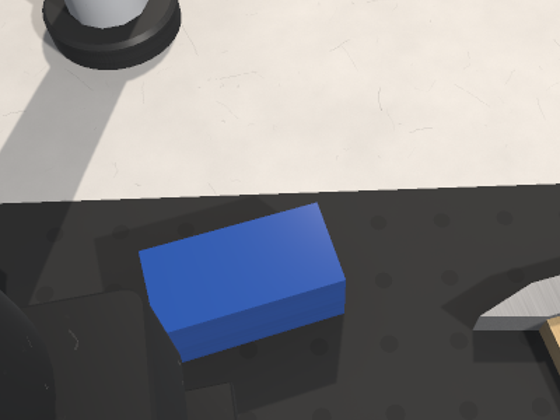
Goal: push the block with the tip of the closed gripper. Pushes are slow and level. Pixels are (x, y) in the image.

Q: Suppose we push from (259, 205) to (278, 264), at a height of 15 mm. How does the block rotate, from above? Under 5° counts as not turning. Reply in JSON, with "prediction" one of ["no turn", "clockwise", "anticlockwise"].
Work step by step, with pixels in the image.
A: In the image, it goes mostly down.
The center of mass is at (246, 283). Projected to the push's height, it's at (247, 288).
The push's line passes right of the center of mass.
Pushing down, right of the center of mass, turns it clockwise.
Answer: {"prediction": "clockwise"}
